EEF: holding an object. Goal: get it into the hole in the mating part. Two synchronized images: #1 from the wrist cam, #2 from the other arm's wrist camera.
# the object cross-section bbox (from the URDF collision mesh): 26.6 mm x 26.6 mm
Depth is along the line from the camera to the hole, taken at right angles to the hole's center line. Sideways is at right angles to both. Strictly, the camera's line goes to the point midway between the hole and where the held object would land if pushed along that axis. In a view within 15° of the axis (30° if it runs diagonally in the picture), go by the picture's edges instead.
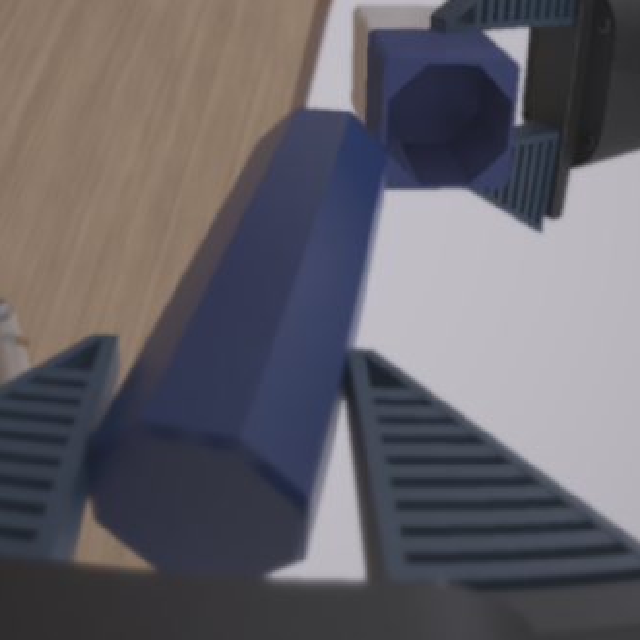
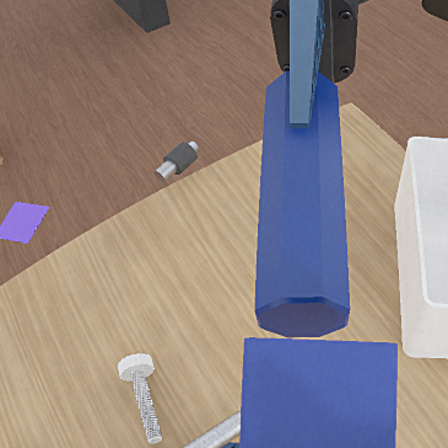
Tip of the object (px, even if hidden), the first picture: x=322, y=166
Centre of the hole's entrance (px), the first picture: x=449, y=126
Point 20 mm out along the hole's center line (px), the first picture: x=470, y=160
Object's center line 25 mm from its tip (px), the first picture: x=302, y=223
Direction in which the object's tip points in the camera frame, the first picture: [0.26, -0.45, 0.86]
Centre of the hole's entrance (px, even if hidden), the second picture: x=319, y=350
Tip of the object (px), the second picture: x=302, y=321
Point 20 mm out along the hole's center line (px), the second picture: x=322, y=265
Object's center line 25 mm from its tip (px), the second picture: x=302, y=246
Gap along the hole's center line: 12.2 mm
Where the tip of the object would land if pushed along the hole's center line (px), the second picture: x=301, y=364
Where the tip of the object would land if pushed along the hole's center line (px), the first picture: x=318, y=144
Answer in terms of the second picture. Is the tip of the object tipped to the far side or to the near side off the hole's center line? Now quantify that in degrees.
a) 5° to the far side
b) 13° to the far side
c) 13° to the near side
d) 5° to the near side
c
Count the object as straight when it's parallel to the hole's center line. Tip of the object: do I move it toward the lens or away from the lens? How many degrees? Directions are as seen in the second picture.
Away from the lens, 13°
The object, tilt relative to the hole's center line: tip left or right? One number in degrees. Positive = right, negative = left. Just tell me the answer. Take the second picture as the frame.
3
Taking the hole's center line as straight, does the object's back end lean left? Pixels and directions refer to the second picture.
Yes
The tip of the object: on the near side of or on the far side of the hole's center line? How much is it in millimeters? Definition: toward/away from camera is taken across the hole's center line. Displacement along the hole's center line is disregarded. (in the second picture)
29.4 mm to the far side
